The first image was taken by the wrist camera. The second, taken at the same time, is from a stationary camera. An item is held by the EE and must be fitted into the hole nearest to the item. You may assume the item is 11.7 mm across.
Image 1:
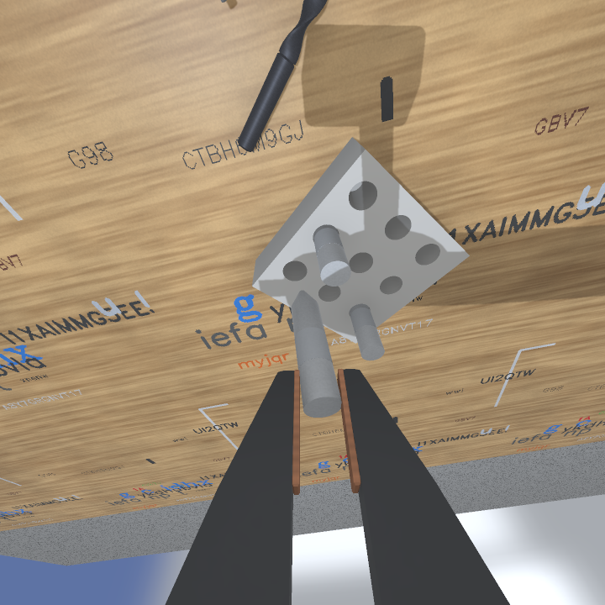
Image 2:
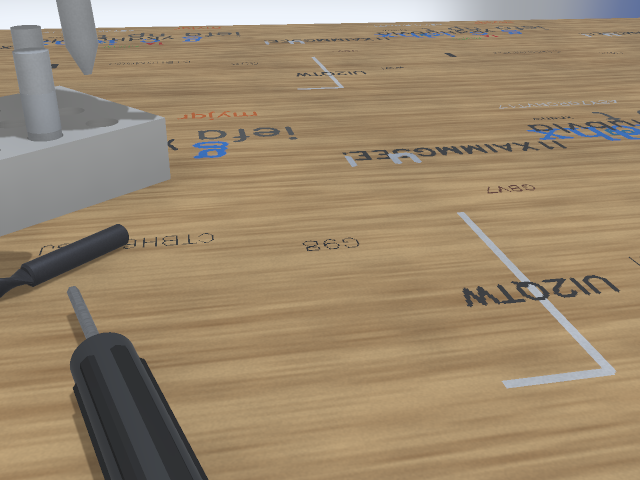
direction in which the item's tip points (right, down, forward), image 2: [0.04, 0.90, 0.44]
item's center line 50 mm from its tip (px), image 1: [319, 390]
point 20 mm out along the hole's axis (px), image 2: [95, 70]

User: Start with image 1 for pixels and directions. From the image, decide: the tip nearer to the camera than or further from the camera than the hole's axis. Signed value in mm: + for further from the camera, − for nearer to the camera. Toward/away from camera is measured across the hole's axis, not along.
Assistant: -1
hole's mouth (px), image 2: [102, 122]
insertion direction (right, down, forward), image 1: [-0.06, -0.64, 0.77]
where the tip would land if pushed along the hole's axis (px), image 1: [300, 269]
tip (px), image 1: [302, 292]
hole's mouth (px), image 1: [295, 271]

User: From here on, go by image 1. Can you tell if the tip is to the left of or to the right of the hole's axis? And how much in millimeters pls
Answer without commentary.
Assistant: right, 3 mm

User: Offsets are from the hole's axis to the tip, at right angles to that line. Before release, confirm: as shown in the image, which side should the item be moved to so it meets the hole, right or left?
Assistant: Left
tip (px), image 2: [87, 74]
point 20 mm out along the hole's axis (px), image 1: [296, 296]
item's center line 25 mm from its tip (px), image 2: [74, 4]
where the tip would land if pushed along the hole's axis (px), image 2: [94, 123]

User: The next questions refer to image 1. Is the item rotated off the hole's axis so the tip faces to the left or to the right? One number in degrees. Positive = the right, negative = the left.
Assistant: -3

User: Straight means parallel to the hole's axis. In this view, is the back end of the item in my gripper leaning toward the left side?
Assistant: No

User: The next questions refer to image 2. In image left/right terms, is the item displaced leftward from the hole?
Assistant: Yes
